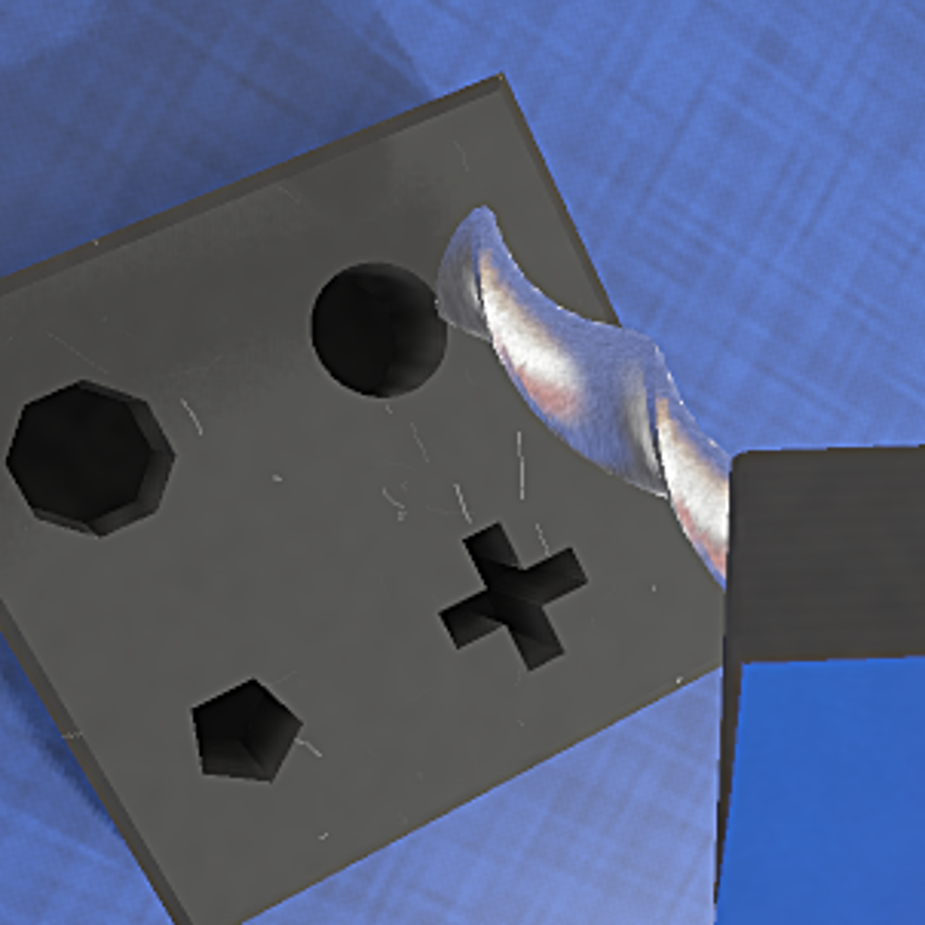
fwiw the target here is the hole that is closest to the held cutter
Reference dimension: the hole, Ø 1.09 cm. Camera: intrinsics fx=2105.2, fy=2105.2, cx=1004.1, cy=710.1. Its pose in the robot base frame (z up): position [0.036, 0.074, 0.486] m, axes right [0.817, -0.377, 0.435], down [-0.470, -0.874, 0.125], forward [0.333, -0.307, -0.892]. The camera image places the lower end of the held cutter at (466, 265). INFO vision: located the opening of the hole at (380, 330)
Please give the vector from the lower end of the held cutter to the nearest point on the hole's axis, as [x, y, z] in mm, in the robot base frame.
[-4.8, -2.4, 0.0]

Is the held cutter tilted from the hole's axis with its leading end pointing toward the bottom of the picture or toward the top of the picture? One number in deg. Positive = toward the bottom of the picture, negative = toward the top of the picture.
-27

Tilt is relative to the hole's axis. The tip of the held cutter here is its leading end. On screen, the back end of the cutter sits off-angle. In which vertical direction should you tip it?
Up

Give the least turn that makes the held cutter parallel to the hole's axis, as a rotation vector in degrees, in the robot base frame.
[-33, -4, 0]

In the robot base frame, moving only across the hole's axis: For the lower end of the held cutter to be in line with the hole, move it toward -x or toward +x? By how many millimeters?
-x, 4.8 mm

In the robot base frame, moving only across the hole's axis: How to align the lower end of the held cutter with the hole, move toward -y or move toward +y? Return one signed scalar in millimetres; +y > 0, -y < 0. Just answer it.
-2.4

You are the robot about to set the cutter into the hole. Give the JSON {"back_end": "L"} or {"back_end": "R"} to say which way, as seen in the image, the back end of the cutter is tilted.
{"back_end": "R"}

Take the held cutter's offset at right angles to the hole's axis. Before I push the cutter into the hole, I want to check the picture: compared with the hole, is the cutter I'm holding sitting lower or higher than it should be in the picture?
higher

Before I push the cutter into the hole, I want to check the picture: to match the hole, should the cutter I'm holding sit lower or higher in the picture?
lower

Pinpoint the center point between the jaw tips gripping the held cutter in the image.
(874, 610)

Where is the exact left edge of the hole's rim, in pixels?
(310, 329)

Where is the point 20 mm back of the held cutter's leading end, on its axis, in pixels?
(606, 389)

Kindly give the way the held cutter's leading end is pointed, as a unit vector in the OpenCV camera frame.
[-0.62, -0.54, 0.56]

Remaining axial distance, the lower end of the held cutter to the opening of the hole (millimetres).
Can't tell exactly when looking along the axis: probably 5 to 24 mm. A side view would settle it.

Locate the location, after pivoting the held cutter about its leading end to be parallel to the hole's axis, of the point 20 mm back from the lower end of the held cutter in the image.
(529, 245)

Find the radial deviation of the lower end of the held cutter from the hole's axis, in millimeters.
5.4 mm
